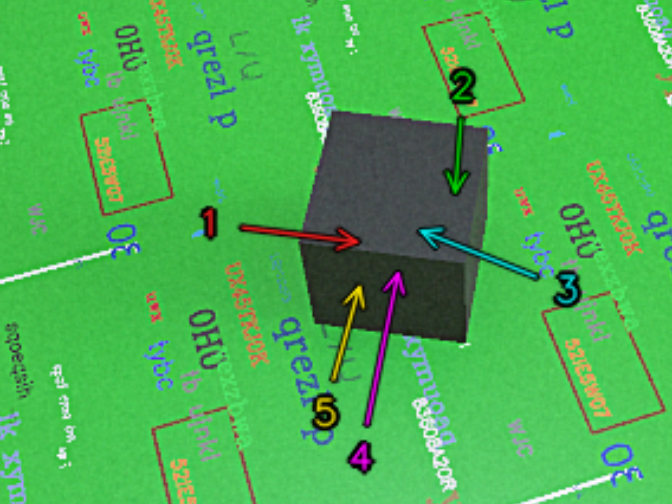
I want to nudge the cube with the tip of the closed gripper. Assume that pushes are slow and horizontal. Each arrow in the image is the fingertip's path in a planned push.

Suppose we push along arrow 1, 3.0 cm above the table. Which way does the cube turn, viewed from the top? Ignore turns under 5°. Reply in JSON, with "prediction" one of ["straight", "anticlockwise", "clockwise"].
{"prediction": "anticlockwise"}
